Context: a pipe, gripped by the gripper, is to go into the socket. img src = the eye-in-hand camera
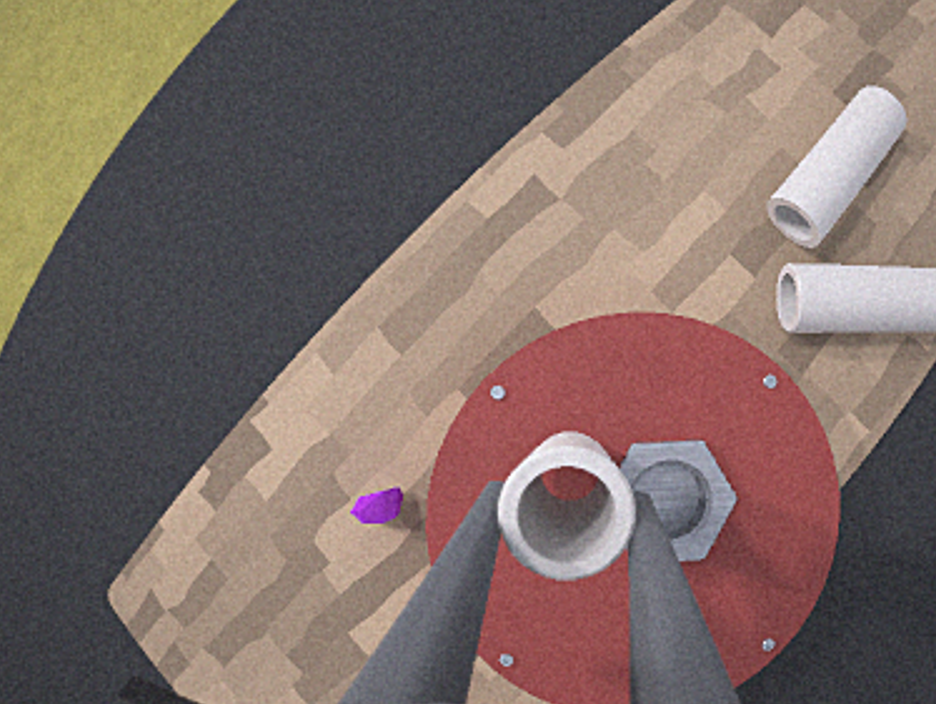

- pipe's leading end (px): (570, 472)
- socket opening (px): (670, 503)
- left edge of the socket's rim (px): (631, 504)
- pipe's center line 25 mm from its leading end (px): (569, 480)
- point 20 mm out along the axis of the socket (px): (679, 512)
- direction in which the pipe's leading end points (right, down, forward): [0.08, 0.12, 0.99]
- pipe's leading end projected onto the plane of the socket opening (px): (570, 469)
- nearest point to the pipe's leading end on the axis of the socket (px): (674, 507)
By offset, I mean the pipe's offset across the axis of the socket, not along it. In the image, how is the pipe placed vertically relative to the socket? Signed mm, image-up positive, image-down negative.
+14 mm
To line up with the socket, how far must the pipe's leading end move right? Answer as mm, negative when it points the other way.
38
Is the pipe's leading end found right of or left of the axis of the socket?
left
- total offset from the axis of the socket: 41 mm
